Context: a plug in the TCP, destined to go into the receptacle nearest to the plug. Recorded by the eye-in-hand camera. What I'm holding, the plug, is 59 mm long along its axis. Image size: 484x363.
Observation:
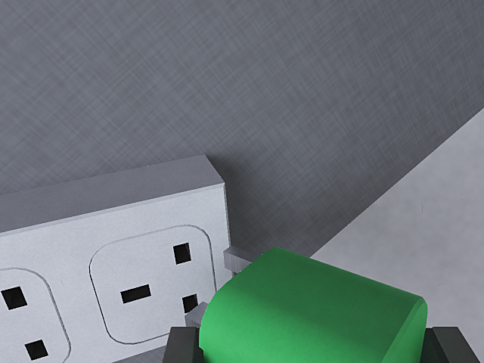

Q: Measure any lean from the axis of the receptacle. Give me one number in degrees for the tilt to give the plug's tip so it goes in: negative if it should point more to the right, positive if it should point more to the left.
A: -32.3°
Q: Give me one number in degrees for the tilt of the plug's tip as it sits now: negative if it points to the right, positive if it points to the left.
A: +32.3°
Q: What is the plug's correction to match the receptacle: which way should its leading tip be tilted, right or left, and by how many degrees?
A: Right, 32.3 degrees
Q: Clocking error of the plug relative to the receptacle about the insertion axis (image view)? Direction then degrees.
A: CW 3.4 deg
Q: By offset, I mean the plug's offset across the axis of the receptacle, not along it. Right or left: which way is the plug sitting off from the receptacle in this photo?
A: right
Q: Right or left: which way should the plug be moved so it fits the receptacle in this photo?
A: left
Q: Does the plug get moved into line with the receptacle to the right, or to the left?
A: left
